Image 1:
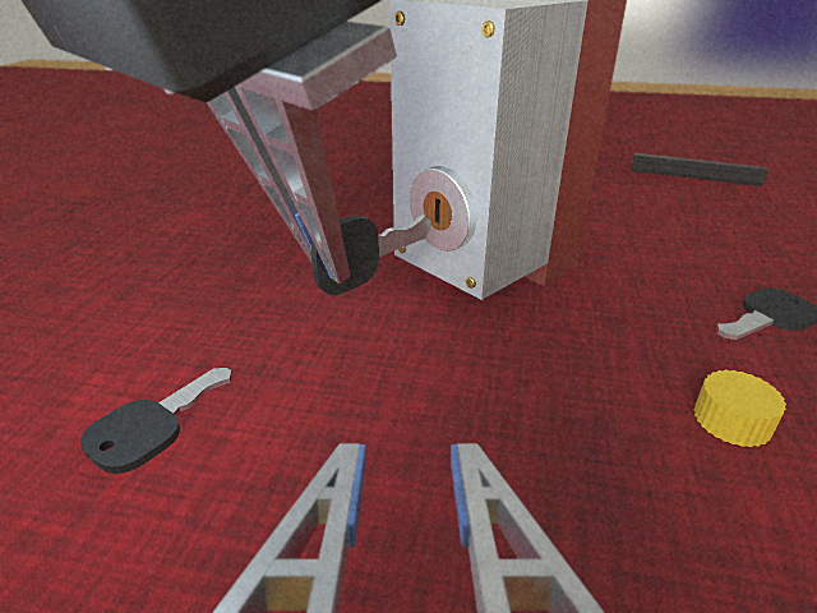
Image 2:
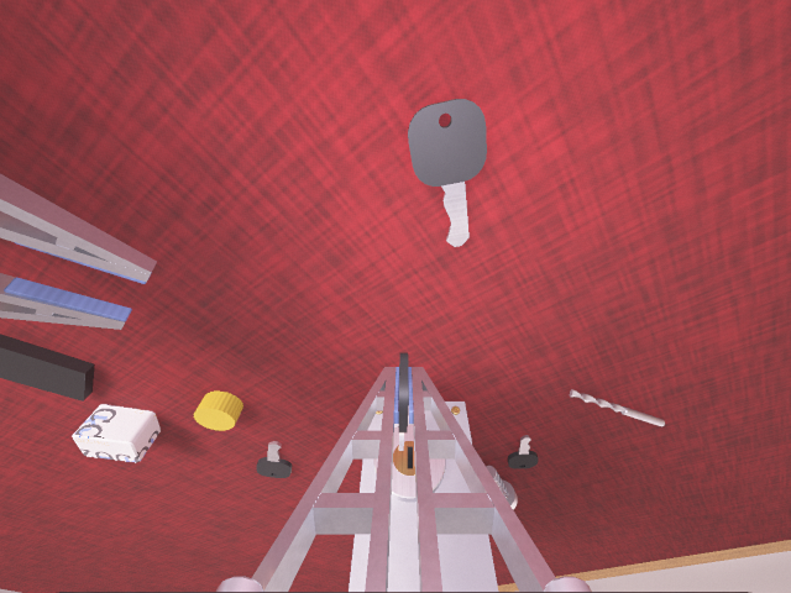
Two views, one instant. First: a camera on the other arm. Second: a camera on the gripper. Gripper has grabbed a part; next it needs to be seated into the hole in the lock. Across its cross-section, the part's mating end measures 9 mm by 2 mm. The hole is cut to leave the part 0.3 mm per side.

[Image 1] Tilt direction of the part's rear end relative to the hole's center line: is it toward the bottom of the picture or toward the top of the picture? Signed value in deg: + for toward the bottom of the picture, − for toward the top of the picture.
-1
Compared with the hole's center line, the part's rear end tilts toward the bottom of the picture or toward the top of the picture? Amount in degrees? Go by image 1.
up, 1°
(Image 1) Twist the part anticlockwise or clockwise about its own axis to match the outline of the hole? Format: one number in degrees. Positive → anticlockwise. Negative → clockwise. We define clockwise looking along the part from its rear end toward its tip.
0
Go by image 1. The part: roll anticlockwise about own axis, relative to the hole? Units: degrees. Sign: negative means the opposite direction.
0
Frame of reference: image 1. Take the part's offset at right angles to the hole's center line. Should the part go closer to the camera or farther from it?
Farther
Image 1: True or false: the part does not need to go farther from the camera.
False
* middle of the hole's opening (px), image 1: [437, 211]
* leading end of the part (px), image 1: [429, 223]
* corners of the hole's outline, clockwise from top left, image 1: [435, 198], [440, 200], [439, 224], [434, 222]
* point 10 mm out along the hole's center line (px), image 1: [417, 218]
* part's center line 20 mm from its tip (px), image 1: [386, 240]
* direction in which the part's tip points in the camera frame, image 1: [0.75, -0.36, 0.55]
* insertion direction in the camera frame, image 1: [0.73, -0.37, 0.57]
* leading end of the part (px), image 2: [401, 445]
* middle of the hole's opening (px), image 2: [409, 457]
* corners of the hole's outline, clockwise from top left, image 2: [406, 446], [412, 446], [412, 469], [407, 469]
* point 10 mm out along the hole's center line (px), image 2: [410, 445]
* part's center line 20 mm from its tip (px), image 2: [402, 418]
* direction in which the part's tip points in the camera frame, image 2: [-0.02, 0.81, 0.58]
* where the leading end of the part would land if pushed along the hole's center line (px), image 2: [401, 454]
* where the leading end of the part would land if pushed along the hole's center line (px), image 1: [444, 217]
